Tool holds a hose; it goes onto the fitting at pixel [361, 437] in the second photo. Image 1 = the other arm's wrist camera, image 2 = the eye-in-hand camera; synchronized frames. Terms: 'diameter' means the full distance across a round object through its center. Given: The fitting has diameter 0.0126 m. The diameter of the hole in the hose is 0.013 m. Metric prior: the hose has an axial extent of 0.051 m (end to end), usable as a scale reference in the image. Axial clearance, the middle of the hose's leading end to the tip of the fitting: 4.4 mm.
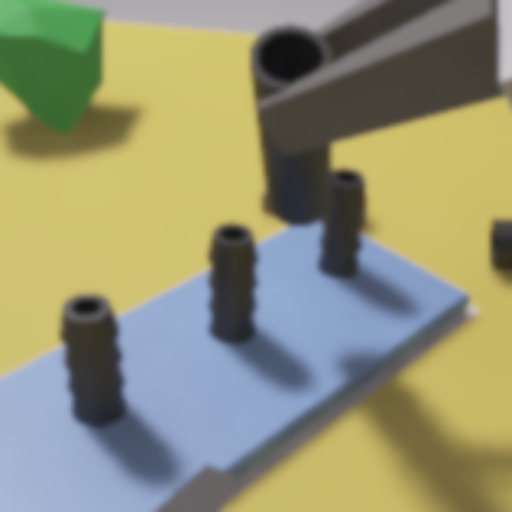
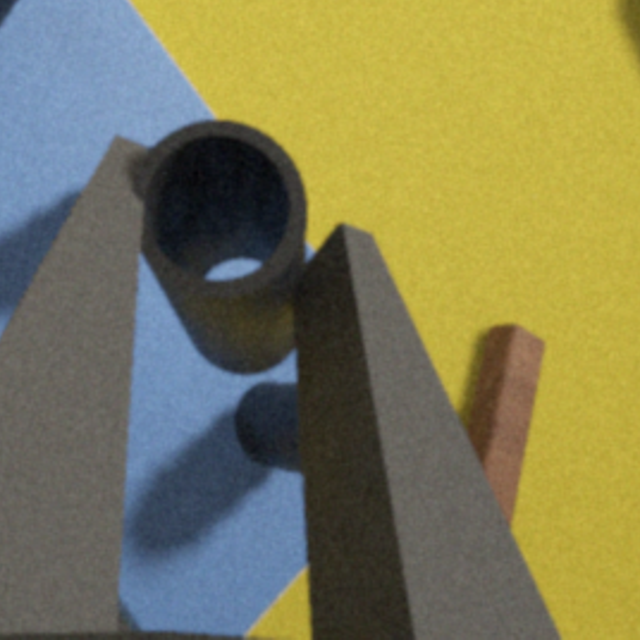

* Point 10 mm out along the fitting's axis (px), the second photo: [400, 444]
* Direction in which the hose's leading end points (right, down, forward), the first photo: [-0.09, 0.39, 0.92]
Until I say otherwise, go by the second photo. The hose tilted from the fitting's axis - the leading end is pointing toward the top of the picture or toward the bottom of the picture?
Down
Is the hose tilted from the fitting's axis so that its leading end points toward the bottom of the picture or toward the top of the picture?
Down
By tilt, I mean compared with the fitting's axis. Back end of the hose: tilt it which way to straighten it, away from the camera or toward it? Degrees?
Away from the camera, 25°
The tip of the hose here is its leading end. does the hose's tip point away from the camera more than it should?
yes
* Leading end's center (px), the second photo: [243, 310]
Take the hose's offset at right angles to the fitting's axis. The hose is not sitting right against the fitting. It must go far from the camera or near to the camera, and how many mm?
Far from the camera, by 19.1 mm.
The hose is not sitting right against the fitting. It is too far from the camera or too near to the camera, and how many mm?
Too near to the camera, by 19.1 mm.
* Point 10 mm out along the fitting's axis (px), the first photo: [350, 143]
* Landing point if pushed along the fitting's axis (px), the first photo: [298, 215]
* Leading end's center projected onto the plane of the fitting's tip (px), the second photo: [230, 311]
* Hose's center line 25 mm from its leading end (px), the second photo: [233, 268]
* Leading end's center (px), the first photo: [299, 199]
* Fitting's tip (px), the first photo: [346, 176]
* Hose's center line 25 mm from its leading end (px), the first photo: [295, 138]
